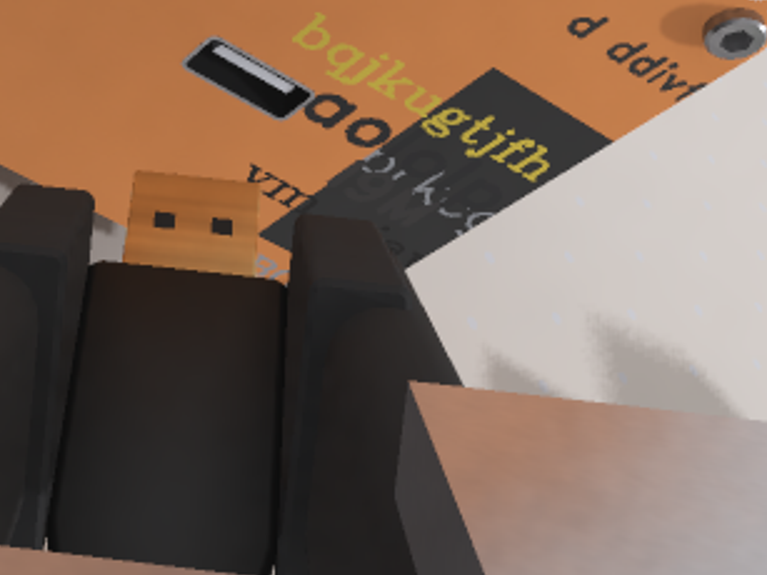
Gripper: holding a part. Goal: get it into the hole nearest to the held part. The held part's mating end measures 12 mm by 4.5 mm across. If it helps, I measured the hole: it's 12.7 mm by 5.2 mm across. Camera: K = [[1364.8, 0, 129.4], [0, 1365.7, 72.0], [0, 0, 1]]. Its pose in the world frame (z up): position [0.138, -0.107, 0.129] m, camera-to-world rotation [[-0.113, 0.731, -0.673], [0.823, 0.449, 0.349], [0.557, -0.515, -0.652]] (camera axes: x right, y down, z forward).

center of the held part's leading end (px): [196, 189]
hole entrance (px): [248, 79]
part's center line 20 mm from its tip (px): [177, 373]
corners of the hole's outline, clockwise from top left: [183, 64], [214, 37], [313, 94], [281, 119]
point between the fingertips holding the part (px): [181, 336]
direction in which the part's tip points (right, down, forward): [0.11, -0.73, 0.67]
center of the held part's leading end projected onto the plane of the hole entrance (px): [207, 79]
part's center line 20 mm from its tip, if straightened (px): [177, 373]
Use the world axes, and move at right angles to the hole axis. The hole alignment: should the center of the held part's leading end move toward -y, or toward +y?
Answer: +y
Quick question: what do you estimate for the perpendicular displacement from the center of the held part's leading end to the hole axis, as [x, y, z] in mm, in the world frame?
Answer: [0.0, 3.2, 2.7]
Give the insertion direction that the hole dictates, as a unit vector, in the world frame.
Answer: [-1.00, 0.00, 0.00]
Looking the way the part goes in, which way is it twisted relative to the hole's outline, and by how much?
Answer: Counterclockwise, 33°
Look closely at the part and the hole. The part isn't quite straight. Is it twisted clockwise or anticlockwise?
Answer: anticlockwise
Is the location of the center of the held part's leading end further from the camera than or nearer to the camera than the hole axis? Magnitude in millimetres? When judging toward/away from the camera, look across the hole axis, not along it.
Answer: 0 mm
